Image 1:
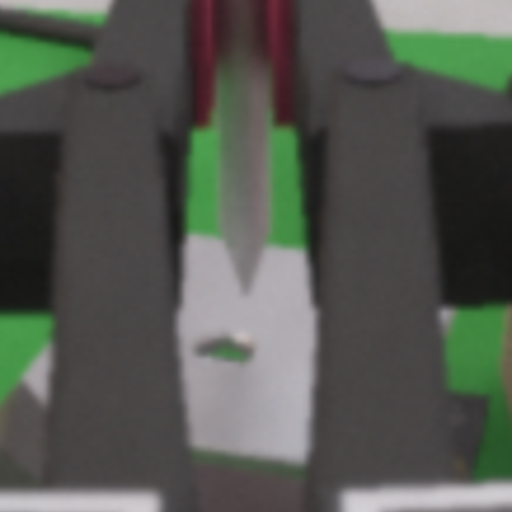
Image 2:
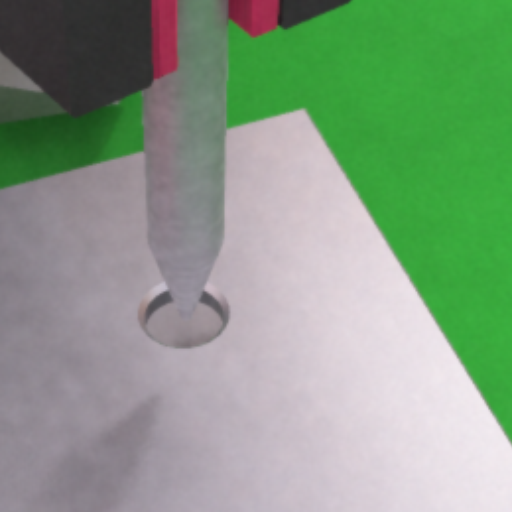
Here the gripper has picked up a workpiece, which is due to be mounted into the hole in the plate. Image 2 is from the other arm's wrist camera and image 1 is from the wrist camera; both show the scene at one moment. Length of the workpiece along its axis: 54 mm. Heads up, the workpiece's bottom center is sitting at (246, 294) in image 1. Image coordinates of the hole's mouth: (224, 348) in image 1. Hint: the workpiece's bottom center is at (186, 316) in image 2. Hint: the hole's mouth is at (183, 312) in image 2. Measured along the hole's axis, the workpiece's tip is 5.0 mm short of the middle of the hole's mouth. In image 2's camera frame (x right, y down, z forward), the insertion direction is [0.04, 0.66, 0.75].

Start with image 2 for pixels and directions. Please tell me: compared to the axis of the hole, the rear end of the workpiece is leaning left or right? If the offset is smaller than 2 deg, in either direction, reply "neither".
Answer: neither

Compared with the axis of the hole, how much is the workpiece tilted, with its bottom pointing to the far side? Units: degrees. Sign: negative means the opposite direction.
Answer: -3.2

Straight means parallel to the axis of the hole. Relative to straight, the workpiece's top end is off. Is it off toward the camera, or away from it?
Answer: away

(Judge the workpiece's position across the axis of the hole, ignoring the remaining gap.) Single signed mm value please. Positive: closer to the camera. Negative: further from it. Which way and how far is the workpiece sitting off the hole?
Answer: 4.7

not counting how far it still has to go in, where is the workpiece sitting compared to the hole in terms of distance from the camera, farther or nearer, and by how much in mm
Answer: nearer, 4.7 mm

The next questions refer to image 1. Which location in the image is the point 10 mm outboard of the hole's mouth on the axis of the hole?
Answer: (227, 272)

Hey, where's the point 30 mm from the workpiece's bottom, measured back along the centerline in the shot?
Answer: (242, 56)

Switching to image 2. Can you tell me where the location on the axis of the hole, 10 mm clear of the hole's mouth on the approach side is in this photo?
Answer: (179, 232)

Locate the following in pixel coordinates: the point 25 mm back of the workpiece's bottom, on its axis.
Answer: (184, 64)

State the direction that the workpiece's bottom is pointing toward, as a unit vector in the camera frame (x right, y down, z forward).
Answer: [0.01, 0.70, 0.71]

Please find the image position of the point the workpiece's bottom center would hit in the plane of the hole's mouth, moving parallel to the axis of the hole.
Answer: (188, 355)

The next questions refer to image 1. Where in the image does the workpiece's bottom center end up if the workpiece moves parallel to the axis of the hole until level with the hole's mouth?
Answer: (244, 331)

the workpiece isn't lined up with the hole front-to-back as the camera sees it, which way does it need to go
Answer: forward, toward the camera

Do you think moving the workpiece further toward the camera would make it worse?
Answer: No
